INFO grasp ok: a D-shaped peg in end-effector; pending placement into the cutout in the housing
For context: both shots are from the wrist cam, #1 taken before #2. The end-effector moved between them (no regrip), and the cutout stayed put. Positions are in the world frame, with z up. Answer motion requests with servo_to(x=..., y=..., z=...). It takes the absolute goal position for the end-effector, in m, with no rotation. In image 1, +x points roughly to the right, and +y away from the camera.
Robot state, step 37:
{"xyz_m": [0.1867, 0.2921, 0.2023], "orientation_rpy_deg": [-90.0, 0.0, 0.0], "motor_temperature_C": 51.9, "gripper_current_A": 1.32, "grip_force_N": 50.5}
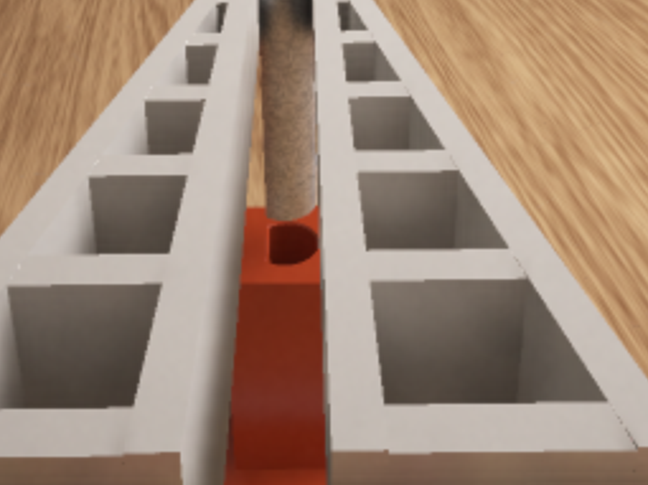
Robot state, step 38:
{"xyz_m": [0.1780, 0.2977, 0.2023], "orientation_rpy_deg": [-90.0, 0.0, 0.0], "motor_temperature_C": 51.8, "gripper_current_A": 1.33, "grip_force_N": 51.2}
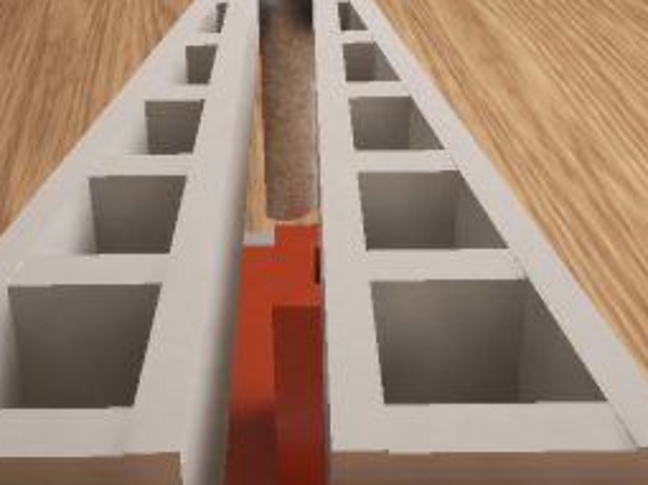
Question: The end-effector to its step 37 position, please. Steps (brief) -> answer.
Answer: Now at [0.1780, 0.2977, 0.2023]
Move by [0.0087, -0.0056, 0.0000]
x: 0.1780 + 0.0087 = 0.1867
y: 0.2977 - 0.0056 = 0.2921
z: 0.2023 + 0.0000 = 0.2023
Answer: servo_to(x=0.1867, y=0.2921, z=0.2023)
